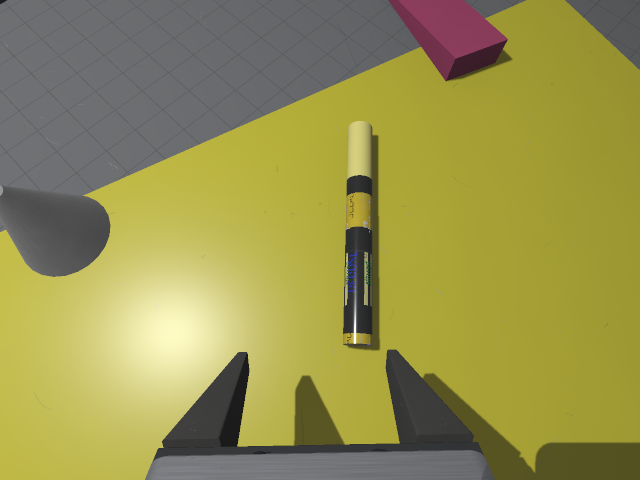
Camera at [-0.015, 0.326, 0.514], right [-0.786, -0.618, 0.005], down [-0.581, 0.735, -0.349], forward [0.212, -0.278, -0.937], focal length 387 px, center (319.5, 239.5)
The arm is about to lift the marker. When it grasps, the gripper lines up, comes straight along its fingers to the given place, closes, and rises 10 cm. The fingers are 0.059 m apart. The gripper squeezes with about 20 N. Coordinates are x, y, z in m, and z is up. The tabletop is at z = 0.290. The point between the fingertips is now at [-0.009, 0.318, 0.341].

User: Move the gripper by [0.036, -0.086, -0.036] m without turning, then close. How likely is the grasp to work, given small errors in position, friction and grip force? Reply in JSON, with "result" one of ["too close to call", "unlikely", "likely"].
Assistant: {"result": "too close to call"}

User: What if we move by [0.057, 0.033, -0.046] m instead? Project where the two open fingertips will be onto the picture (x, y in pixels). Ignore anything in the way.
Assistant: [144, 346] and [252, 345]

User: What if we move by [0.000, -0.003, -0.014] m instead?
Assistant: [257, 357] and [384, 355]
